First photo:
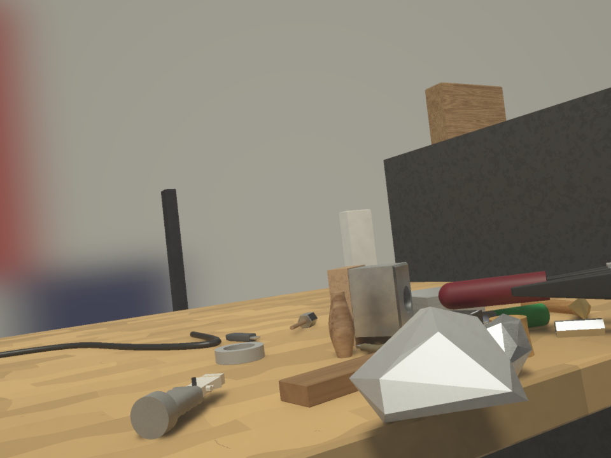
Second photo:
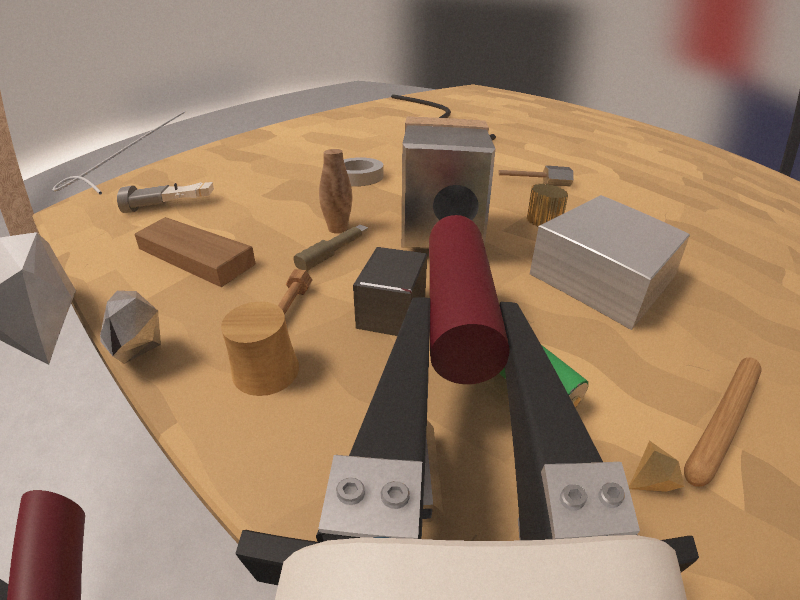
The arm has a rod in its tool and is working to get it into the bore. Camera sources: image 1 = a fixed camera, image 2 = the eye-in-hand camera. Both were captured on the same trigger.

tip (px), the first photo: (438, 297)
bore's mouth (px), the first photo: (407, 299)
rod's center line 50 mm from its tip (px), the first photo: (502, 290)
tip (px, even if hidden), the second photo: (454, 230)
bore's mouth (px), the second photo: (455, 206)
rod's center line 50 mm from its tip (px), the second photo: (462, 292)
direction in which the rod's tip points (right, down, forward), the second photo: [0.06, -0.56, 0.83]
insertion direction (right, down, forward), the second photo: [0.08, -0.59, 0.80]
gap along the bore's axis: 27.0 mm
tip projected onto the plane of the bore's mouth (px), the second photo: (452, 206)
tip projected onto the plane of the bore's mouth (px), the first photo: (406, 299)
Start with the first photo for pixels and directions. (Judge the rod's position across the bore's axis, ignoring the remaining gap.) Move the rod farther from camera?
Yes
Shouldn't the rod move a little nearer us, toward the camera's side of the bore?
No
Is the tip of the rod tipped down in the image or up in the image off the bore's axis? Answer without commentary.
down
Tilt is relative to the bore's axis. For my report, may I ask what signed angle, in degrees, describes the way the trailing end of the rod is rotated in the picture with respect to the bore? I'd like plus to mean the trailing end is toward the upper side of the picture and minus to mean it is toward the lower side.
+3°
